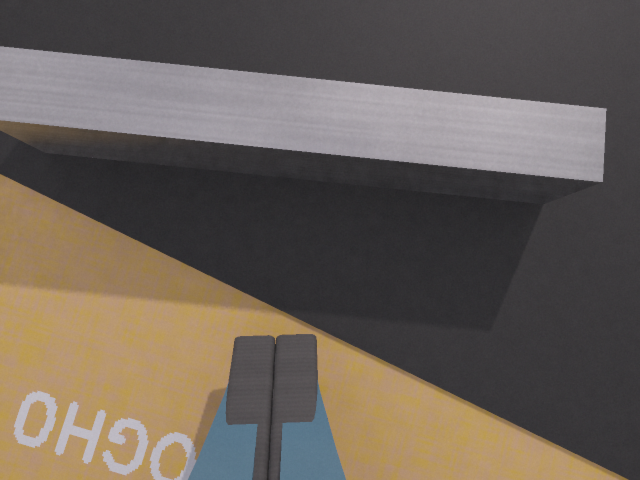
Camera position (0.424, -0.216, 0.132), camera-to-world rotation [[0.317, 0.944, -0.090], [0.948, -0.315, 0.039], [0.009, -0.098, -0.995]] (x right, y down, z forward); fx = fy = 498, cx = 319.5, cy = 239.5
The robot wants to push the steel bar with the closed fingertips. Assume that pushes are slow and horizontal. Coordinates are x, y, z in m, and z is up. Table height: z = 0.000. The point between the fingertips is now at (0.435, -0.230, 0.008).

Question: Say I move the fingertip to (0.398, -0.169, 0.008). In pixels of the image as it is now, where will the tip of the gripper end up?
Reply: (458, 131)

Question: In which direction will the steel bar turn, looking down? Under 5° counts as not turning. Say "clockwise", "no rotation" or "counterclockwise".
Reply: counterclockwise

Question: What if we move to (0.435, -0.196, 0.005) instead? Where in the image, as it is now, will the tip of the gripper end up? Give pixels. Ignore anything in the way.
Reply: (403, 304)
